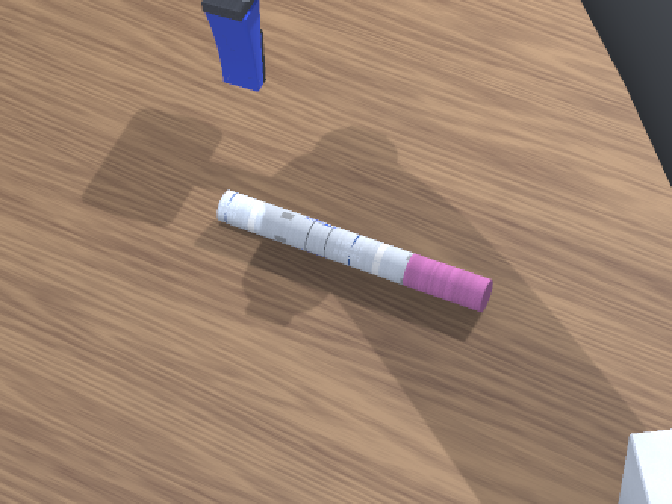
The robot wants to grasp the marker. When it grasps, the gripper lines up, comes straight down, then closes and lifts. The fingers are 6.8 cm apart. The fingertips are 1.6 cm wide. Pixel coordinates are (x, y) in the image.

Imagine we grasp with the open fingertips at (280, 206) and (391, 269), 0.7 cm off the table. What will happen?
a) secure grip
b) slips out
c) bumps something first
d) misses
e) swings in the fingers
c
